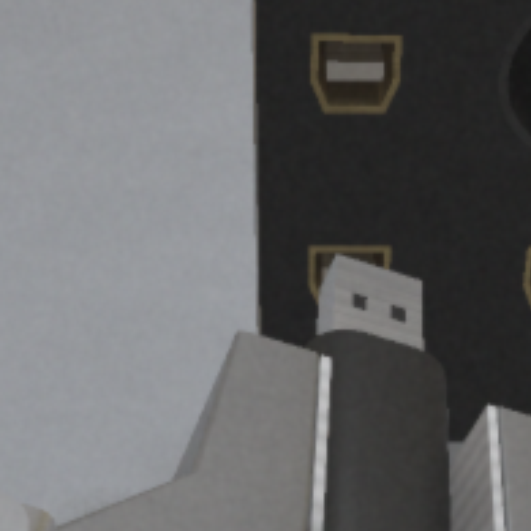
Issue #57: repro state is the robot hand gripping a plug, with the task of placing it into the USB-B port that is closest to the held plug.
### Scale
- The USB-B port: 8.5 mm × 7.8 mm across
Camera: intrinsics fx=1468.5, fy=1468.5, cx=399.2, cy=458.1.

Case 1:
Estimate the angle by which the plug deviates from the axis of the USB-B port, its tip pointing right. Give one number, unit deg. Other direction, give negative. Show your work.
Tip at [364, 295]
20 mm back along its center line: [360, 457]
If it were straight, that would be at [378, 434]
The difference has a component of 20.6 px left
At about 12.61 px/mm, that's 20.6 / 12.61 = 1.6 mm
Its rear end leans asin(1.6 / 20) = 5° that way, so its tip points right
=> 5
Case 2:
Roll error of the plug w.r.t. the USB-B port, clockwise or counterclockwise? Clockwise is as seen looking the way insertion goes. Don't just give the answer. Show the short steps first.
Across its tip, its midline runs from [322, 282] to [406, 308]
Matched to the USB-B port, that would run from [319, 293] to [409, 297]
So it's rolled about 19° clockwise
=> Clockwise
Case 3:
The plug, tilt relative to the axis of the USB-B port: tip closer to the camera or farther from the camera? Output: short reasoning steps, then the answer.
If it were straight, the plug would be seen about 33° from end-on
It's seen about 40° from end-on
Its rear end leans 40 - 33 = 7° farther from the camera, so its tip points closer to the camera
=> Closer
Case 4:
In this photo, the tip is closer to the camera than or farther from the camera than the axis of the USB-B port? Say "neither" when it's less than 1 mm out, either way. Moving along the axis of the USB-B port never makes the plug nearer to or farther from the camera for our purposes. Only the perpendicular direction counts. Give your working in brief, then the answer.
Tip at [364, 295], USB-B port at [355, 74]
Gap along the axis ≈ 44.4 mm
Pushed straight in, it lands at [343, 79]
Its miss has a component of 3.6 px farther from the camera
Scale that way ≈ 8.34 px/mm
Offset = 3.6 / 8.34 = 0.4 mm
=> neither
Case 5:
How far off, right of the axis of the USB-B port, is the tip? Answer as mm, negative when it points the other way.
-1.4
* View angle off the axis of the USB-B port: 25°
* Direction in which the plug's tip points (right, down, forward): [0.00, -0.72, 0.69]
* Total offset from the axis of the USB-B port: 1.5 mm
